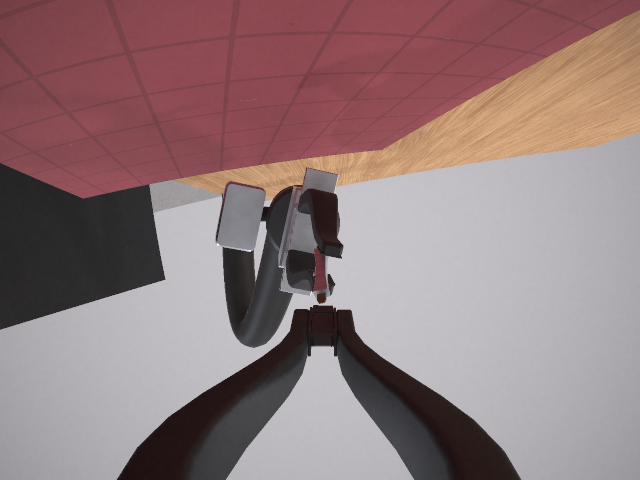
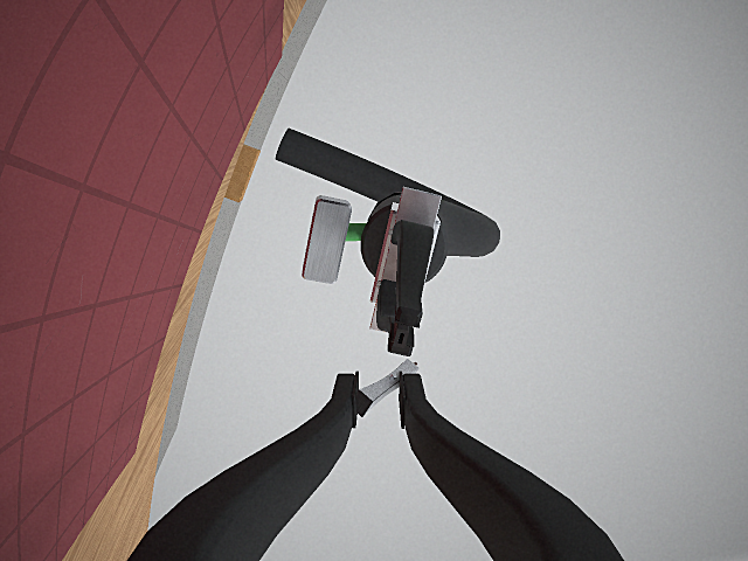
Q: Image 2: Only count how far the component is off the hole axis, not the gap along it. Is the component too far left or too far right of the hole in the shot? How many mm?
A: Right, 4.7 mm
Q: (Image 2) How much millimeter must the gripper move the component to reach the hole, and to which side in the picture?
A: 4.7 mm to the left
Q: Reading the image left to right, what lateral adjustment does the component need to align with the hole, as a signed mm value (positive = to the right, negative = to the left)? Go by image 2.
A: -4.7 mm
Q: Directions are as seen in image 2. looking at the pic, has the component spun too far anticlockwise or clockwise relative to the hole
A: clockwise
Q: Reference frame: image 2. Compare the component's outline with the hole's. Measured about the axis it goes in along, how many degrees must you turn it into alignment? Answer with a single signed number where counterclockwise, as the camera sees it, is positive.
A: +16 degrees
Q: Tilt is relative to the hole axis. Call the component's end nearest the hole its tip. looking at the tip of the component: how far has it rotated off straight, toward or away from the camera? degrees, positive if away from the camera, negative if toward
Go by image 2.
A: +9°
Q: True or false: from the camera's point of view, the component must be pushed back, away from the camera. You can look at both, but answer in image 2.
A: False
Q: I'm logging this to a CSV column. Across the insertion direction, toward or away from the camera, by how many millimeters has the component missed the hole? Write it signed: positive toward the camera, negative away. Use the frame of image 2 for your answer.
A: -0.7
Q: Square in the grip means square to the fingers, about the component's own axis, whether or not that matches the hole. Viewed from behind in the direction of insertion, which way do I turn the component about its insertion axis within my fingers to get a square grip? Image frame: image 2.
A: Anticlockwise
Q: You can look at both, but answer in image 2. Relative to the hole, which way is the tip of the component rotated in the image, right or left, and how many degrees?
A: Right, 26 degrees
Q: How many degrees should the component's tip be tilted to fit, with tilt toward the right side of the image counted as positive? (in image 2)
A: -26°
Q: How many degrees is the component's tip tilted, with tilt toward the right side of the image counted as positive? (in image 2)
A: 26°
